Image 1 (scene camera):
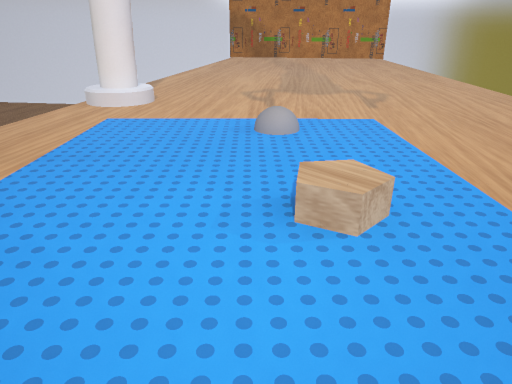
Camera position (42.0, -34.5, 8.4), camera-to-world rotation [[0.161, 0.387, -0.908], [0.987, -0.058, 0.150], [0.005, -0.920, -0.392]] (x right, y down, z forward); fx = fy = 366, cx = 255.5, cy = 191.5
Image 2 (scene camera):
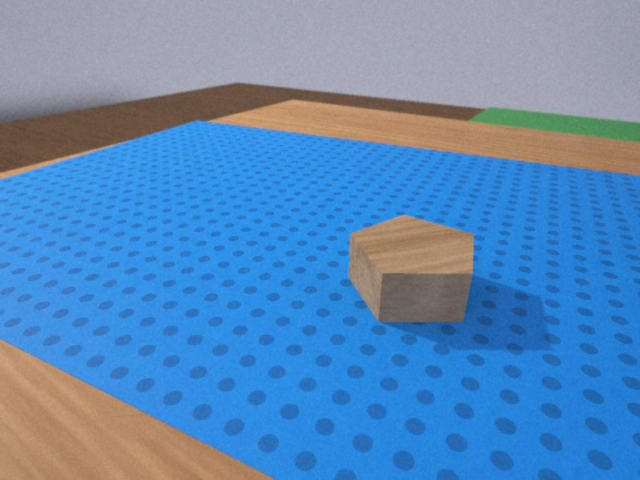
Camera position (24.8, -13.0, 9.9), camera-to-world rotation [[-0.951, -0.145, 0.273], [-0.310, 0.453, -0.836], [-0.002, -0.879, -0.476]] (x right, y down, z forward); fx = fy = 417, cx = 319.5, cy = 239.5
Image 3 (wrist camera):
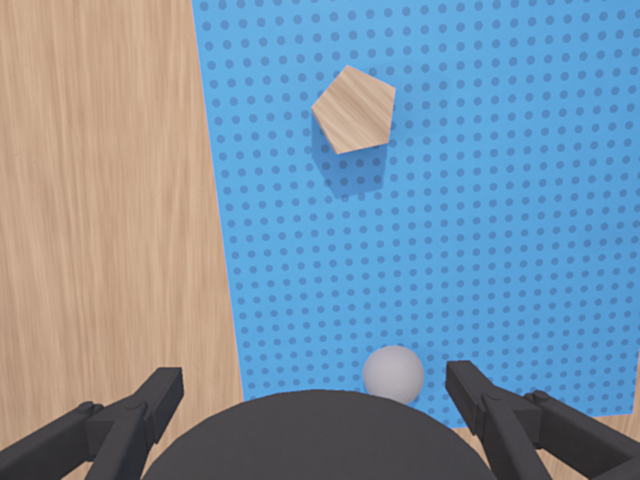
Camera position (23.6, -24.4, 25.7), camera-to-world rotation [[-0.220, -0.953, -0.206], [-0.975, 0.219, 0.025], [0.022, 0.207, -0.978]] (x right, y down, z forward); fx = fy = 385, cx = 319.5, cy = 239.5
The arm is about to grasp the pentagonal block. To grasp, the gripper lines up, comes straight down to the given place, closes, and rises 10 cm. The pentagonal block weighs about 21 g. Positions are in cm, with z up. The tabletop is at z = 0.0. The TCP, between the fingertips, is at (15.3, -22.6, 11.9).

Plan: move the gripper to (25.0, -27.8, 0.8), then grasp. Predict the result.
It's held firmly, and lifts cleanly.

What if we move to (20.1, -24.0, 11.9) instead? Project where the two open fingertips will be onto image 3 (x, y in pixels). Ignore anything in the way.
(181, 258) and (462, 253)

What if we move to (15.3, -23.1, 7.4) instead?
(222, 329) and (425, 324)

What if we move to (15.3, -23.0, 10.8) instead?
(199, 365) and (445, 359)

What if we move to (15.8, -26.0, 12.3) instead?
(262, 358) and (534, 352)

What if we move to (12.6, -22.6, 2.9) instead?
(241, 338) and (404, 334)

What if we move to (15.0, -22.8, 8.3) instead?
(212, 343) and (424, 338)

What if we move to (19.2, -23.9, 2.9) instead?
(234, 235) and (406, 232)
